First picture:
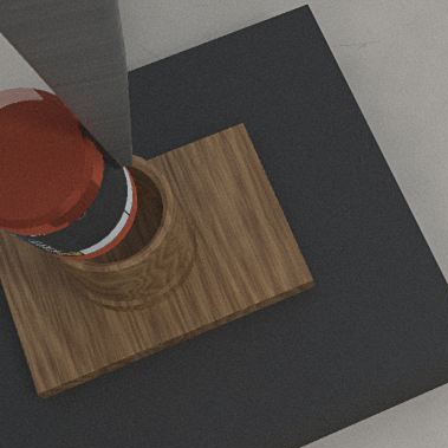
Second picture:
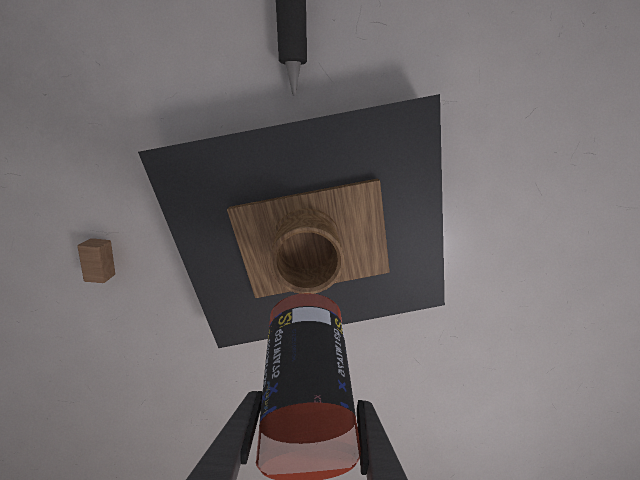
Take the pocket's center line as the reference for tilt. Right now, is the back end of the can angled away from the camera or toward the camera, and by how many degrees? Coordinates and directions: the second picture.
Away from the camera, 15 degrees
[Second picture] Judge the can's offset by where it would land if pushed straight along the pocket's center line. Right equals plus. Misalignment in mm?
-1.3 mm
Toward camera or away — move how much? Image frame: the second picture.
14.5 mm toward the camera.
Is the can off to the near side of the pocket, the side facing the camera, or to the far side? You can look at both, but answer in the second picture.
far
